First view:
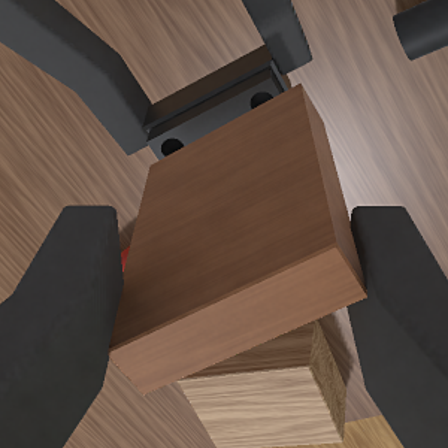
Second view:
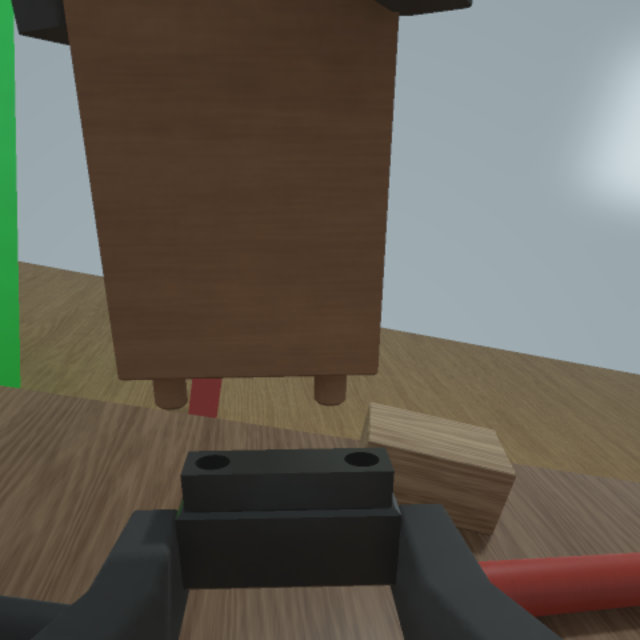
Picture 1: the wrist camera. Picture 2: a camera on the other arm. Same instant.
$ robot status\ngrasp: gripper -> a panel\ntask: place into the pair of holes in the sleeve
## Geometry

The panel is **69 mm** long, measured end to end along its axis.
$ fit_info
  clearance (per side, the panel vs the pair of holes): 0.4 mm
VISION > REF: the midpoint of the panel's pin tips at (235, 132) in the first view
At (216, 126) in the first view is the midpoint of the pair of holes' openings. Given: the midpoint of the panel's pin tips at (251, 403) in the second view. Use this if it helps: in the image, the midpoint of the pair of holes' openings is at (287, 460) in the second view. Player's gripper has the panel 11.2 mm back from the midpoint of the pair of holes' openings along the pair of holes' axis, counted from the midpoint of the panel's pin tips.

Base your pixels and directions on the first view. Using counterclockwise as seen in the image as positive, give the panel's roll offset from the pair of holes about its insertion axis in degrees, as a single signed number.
2
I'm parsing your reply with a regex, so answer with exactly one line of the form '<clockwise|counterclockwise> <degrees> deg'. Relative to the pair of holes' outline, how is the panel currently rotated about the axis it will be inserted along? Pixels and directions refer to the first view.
counterclockwise 2 deg
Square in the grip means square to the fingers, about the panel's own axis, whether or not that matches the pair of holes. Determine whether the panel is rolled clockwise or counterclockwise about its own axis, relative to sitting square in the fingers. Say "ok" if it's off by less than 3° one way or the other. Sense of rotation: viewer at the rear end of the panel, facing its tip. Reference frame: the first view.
Counterclockwise
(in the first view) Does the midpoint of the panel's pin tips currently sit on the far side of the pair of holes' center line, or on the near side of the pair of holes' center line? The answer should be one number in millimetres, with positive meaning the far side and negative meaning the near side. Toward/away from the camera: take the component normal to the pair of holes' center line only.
-4
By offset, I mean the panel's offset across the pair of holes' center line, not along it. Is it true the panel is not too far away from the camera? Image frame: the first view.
Yes
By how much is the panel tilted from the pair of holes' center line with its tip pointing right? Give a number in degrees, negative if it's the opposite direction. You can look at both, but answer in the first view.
0
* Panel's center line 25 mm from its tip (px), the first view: (234, 182)
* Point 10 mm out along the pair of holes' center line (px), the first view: (215, 143)
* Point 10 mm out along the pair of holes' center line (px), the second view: (286, 408)
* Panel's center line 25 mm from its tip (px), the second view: (244, 246)
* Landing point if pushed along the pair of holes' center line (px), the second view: (254, 463)
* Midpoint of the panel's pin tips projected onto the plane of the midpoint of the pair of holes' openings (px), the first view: (235, 113)
